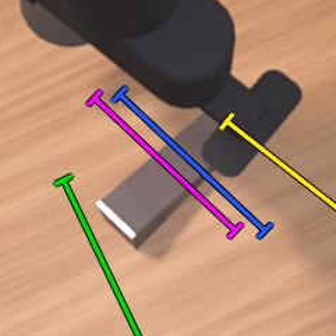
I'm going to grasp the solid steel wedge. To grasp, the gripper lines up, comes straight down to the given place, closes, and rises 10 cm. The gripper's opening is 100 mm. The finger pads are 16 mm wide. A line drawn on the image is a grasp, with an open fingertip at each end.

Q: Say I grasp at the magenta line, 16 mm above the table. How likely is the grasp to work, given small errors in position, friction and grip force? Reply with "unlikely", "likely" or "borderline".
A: likely
